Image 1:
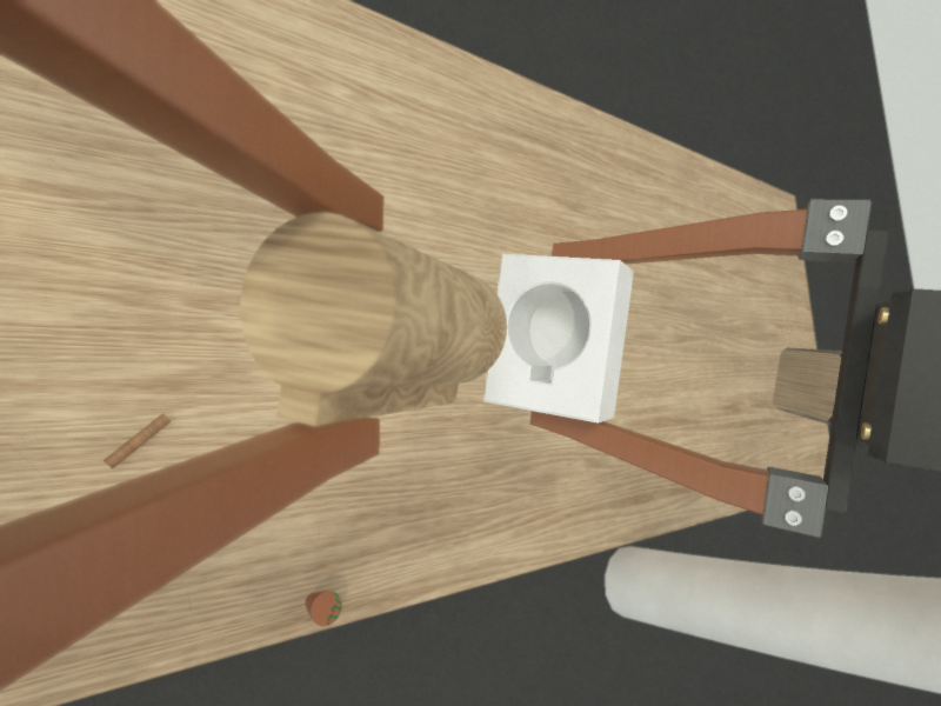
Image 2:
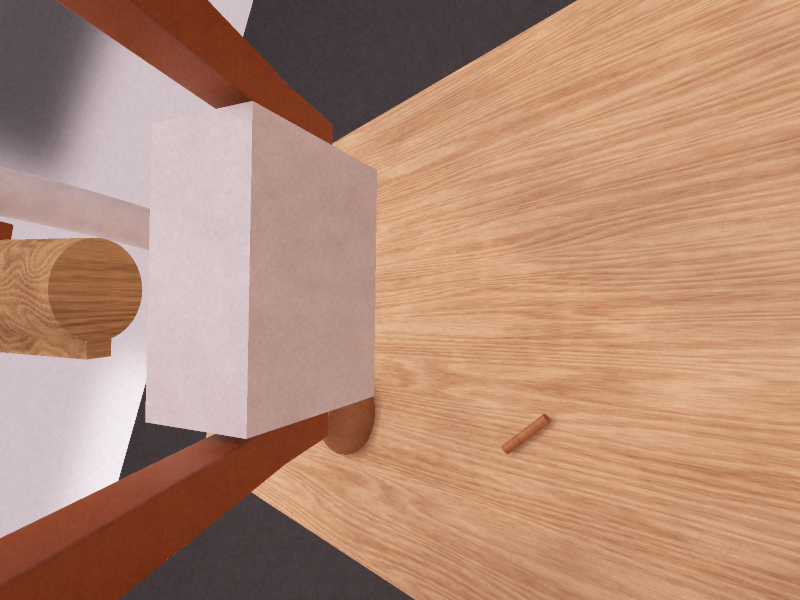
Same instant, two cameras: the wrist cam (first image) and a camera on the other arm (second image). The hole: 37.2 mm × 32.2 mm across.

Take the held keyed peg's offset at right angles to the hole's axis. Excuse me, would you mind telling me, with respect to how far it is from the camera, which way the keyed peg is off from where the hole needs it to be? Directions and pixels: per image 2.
Too far from the camera
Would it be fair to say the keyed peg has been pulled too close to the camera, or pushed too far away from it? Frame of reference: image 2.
pushed
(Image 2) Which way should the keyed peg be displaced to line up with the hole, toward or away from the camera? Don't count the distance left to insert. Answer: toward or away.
toward
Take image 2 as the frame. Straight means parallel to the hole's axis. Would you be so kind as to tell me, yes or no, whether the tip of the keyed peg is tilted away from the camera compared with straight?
Yes
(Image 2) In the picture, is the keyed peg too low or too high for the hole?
It's too low in the picture.
